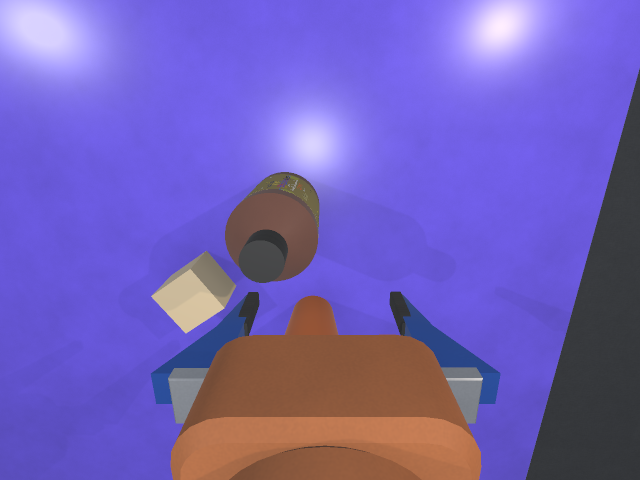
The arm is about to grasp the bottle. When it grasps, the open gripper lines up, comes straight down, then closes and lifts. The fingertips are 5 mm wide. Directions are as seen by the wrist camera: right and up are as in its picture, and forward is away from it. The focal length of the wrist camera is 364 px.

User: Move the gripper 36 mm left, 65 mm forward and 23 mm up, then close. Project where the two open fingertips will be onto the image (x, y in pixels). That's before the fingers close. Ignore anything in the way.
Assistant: (222, 249) and (317, 248)

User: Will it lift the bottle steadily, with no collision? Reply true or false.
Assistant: true
